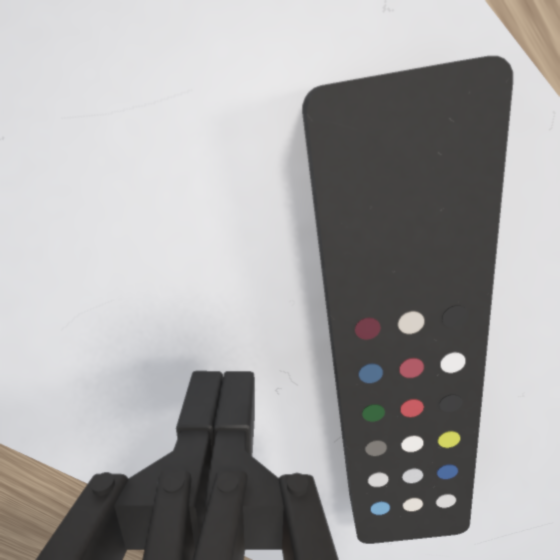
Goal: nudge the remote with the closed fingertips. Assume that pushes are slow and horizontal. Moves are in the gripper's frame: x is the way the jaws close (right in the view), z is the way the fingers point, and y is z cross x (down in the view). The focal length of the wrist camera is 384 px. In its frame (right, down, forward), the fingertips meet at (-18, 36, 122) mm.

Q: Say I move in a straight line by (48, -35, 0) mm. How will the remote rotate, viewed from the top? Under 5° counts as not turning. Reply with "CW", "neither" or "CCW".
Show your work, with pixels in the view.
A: The push goes from (224, 393) to (392, 297).
In the view, it goes mostly right.
The center of mass is at (402, 359). Projected to the push's height, it's at (407, 369).
The push's line passes above the center of mass.
Pushing right, above the center of mass, turns it clockwise.
Answer: CW
